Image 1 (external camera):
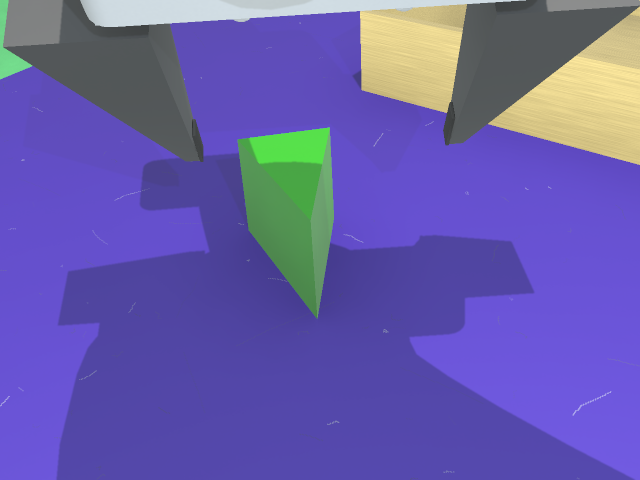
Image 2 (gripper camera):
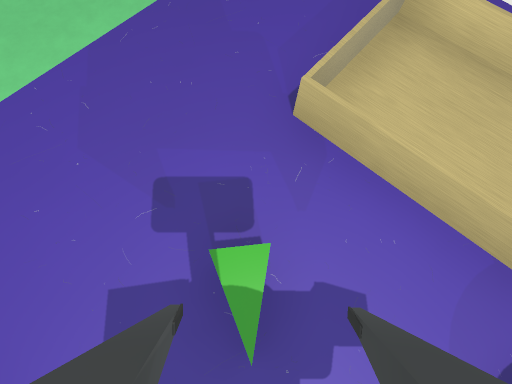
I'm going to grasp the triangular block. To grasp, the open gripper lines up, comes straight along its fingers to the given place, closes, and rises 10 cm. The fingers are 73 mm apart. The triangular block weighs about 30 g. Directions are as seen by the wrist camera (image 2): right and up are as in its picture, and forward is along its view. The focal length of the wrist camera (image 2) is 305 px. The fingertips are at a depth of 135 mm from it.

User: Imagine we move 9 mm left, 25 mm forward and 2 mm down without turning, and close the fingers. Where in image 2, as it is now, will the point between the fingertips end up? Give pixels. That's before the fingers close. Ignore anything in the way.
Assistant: (246, 295)

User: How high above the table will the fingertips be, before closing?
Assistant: 25 mm

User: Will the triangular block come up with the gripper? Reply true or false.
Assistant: true

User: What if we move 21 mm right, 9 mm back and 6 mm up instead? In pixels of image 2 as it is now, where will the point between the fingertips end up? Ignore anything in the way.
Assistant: (318, 304)

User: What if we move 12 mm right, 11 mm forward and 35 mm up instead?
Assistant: (289, 229)

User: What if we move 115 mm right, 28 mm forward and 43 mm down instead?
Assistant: (478, 371)

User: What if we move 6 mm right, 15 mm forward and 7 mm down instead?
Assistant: (276, 312)
